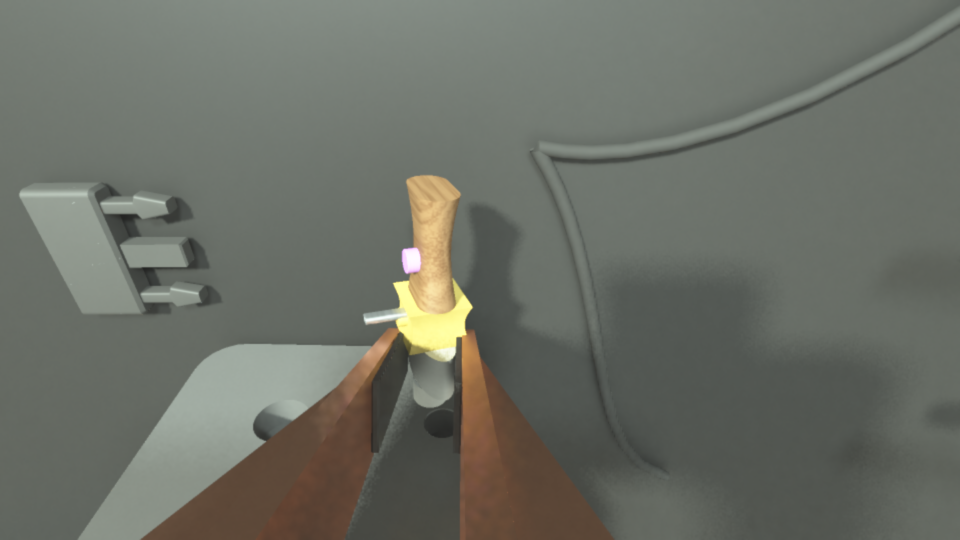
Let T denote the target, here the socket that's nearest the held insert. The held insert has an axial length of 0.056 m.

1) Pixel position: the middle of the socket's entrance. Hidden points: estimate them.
(442, 422)
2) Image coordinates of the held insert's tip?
(430, 396)
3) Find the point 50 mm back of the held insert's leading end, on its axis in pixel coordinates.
(432, 214)
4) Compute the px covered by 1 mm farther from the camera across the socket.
2.9
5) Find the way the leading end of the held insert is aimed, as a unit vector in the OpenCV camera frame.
[-0.05, 0.87, 0.49]
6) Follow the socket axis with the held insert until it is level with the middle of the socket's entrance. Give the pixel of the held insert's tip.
(430, 428)
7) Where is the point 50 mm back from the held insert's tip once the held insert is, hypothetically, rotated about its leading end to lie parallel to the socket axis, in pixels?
(427, 219)
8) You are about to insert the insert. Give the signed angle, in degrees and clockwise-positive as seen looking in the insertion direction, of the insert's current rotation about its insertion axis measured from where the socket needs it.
-19.8°
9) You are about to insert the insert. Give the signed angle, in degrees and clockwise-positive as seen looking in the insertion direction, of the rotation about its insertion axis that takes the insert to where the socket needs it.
+19.8°
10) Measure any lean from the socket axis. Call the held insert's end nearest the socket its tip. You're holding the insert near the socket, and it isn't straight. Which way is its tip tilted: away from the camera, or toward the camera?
toward
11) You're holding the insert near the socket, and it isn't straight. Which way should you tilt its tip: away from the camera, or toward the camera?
away
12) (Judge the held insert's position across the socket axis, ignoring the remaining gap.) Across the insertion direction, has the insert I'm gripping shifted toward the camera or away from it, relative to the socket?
It has shifted toward the camera.
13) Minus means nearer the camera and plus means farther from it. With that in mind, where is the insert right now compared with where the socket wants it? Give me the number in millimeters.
-2 mm
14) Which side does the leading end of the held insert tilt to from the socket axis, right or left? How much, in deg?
Left, 1.2 degrees
